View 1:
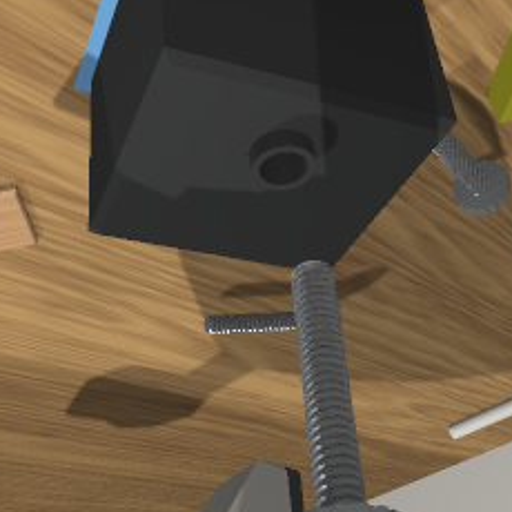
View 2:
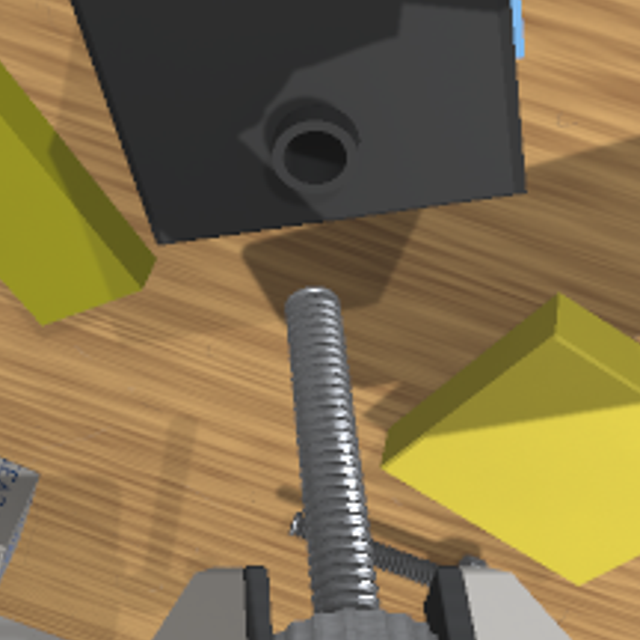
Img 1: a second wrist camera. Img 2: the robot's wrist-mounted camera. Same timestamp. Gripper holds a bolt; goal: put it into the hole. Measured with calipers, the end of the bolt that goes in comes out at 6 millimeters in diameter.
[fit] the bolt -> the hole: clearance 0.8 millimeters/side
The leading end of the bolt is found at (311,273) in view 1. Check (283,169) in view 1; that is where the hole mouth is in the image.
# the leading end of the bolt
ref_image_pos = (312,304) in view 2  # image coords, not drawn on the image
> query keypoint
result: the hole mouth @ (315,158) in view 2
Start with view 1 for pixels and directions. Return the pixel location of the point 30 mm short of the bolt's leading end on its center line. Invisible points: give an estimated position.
(335,461)

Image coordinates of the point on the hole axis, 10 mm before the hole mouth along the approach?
(290,220)

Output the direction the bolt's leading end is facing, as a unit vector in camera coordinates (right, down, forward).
[0.00, -0.76, 0.64]

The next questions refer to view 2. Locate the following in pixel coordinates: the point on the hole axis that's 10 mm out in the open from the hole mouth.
(311,208)

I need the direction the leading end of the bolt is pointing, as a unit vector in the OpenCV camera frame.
[0.00, -0.76, 0.64]

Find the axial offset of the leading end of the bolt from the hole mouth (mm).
22 mm

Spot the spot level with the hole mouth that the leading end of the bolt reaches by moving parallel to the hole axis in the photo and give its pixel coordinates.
(320,183)

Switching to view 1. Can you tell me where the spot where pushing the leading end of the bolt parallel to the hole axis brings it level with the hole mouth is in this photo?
(294,153)

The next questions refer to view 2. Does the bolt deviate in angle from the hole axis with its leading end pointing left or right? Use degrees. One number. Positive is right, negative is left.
-8

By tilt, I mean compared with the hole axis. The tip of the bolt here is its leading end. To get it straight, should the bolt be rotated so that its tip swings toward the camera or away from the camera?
Away from the camera

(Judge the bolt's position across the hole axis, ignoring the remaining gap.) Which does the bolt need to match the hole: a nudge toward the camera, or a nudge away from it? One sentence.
It needs a nudge toward the camera.
